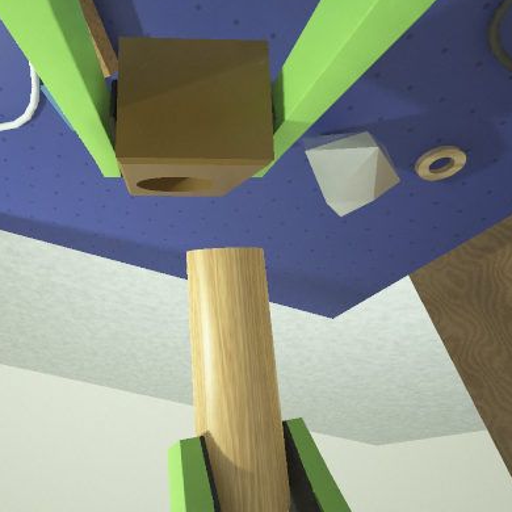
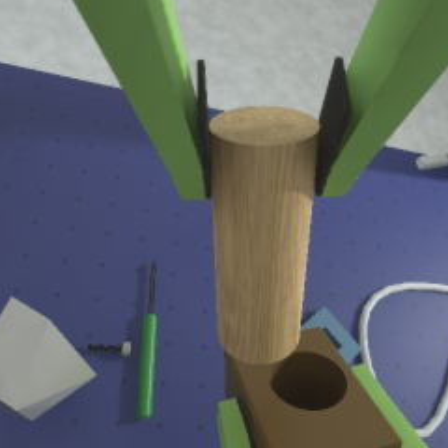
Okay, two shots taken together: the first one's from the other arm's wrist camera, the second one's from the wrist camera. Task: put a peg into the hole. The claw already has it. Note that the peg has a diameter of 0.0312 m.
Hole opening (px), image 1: [175, 185]
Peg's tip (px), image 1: [223, 250]
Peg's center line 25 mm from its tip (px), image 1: [228, 314]
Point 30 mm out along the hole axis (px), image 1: [175, 259]
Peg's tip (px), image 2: [258, 331]
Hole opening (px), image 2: [307, 378]
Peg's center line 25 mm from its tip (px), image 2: [259, 281]
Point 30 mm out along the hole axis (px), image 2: [312, 321]
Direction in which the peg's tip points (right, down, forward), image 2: [0.02, 0.84, 0.54]
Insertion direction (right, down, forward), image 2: [0.02, 0.89, 0.46]
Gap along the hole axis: 0.027 m
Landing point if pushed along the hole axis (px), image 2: [257, 382]
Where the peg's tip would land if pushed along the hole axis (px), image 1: [222, 187]
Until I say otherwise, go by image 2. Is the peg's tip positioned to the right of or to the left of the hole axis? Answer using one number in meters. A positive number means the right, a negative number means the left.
-0.020
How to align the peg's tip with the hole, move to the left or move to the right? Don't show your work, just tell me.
Right
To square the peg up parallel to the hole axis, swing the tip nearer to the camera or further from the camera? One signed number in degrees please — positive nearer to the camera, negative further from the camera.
5.8
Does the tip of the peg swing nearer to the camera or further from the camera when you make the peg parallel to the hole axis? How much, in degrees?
5.8° nearer
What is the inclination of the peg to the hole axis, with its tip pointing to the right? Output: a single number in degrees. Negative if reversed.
-0.7
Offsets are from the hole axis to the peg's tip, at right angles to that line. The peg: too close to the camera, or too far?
Too close
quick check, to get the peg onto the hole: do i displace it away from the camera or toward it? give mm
away from the camera, 5 mm
